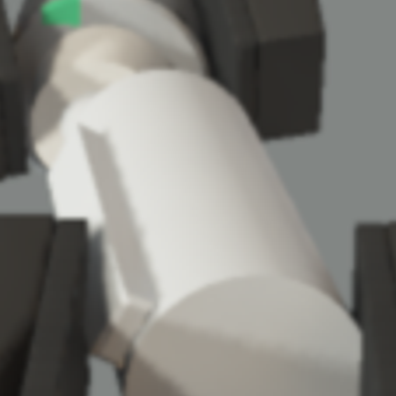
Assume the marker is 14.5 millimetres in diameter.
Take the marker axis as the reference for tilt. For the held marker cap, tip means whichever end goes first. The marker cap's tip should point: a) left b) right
b
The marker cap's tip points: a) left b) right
a
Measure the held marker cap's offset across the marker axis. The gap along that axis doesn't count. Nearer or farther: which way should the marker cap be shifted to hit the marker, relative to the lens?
Farther
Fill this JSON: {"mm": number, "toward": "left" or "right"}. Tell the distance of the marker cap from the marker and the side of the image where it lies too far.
{"mm": 6.3, "toward": "right"}
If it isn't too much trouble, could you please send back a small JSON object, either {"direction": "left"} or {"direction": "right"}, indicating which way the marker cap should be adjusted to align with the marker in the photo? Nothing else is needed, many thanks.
{"direction": "left"}
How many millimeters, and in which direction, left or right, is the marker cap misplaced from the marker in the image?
6.3 mm, right
